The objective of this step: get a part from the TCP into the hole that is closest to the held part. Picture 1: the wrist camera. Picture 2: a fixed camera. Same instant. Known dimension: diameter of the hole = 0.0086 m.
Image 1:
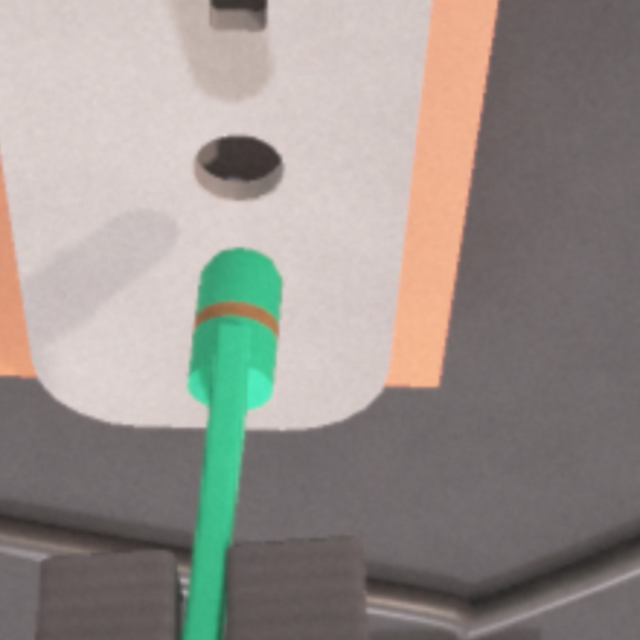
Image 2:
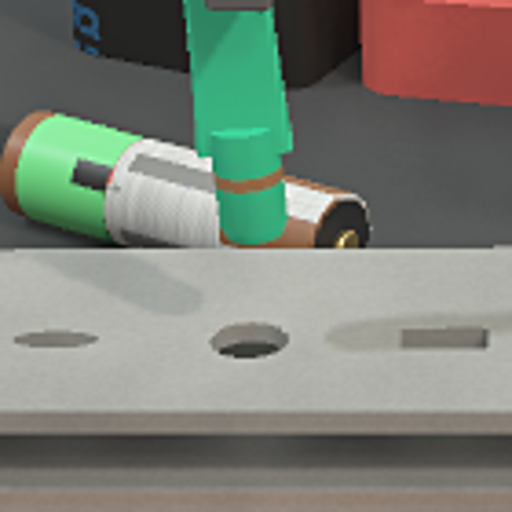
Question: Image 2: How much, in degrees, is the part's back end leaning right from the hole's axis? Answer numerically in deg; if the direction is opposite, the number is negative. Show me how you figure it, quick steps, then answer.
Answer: Tip at [255, 233]
20 mm back along its center line: [234, 63]
If it were straight, that would be at [248, 66]
The difference has a component of 13.4 px left
At about 9.31 px/mm, that's 13.4 / 9.31 = 1.4 mm
Its back end leans asin(1.4 / 20) = 4° that way, so its tip points right
Answer: -4
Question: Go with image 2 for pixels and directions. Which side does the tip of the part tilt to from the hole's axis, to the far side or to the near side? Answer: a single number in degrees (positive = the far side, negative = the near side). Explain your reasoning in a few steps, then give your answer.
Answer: Tip at [255, 233]
20 mm back along its center line: [234, 63]
If it were straight, that would be at [248, 66]
The difference has a component of 4.4 px to the far side
At about 3.73 px/mm, that's 4.4 / 3.73 = 1.2 mm
Its back end leans asin(1.2 / 20) = 3° that way, so its tip points to the near side
Answer: -3
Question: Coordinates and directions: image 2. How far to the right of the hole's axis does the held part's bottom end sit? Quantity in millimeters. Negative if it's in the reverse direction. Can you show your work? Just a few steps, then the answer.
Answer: Tip at [255, 233], hole at [249, 339]
Gap along the axis ≈ 13.5 mm
Pushed straight in, it lands at [260, 342]
Its miss has a component of 10.8 px right
Scale that way ≈ 9.01 px/mm
Offset = 10.8 / 9.01 = 1.2 mm
Answer: 1.2
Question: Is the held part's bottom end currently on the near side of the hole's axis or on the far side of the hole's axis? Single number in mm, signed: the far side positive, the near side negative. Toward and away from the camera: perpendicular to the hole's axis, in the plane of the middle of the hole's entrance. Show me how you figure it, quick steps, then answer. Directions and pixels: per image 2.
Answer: Image 2: tip at [255, 233], hole at [249, 339]
Image 1: tip at [242, 268], hole at [238, 169]
Let g be the gap along the axis, d the offset away from image 2's camera, and s the offset to the right in image 2
s ≈ 1.2 mm
In image 2 it looks 11.5 mm out along the axis: 0.88 g + 0.47 d = 11.5
In image 1 it looks 0.8 mm across the axis (right is positive): -0.99 d - 0.12 s = 0.8
Solving: g = 13.6 mm, d = -1.0 mm
Answer: -1.0
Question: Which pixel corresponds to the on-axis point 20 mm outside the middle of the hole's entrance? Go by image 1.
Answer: [230, 333]
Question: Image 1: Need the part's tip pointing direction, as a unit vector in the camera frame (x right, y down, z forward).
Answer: [0.09, -0.88, 0.46]
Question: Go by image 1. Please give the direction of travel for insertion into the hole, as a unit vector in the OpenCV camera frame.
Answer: [0.04, -0.85, 0.53]
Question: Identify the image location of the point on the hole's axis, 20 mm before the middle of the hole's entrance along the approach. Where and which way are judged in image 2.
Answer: [242, 176]
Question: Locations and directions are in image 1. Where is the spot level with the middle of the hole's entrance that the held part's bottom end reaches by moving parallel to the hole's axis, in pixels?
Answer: [247, 160]
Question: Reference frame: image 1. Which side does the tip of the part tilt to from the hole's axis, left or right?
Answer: right
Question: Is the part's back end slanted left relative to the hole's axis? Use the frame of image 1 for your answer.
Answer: yes
